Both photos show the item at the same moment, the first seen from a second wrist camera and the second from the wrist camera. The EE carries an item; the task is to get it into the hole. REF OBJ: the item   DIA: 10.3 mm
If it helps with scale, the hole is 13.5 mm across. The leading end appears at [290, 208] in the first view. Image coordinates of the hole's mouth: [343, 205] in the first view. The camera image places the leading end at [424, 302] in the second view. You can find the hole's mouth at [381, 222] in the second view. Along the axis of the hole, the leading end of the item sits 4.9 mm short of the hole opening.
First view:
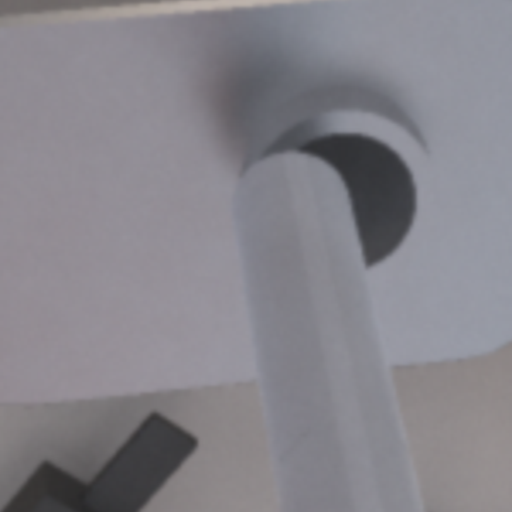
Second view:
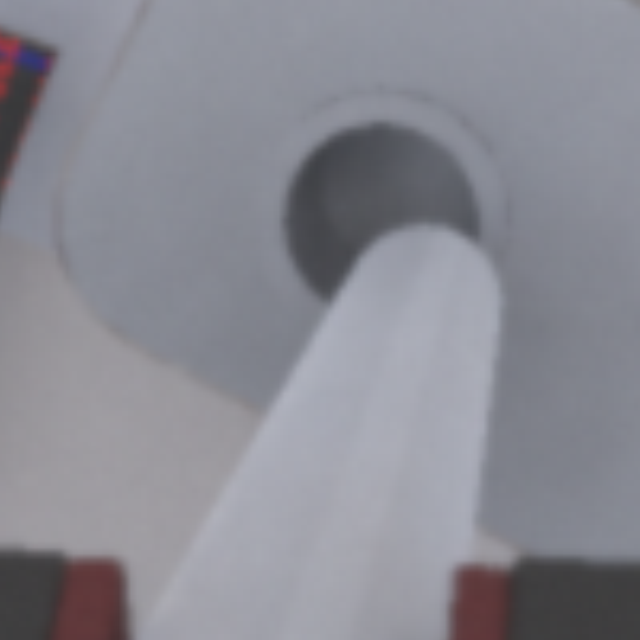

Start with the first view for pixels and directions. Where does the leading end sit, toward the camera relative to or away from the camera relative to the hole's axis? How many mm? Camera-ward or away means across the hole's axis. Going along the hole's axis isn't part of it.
Toward, 3.6 mm
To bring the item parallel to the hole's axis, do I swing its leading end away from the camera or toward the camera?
Away
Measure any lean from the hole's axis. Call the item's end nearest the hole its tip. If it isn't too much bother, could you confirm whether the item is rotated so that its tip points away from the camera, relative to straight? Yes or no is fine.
No
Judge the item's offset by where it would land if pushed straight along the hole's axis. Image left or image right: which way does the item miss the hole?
Image left
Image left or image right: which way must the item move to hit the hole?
Image right
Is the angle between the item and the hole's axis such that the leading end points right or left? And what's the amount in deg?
Right, 1°
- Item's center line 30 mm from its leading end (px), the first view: [331, 413]
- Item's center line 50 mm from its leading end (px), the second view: [392, 396]
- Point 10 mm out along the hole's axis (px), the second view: [370, 238]
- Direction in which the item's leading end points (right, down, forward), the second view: [0.03, -0.21, 0.98]
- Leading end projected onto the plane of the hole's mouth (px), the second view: [428, 293]
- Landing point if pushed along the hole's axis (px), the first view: [284, 181]
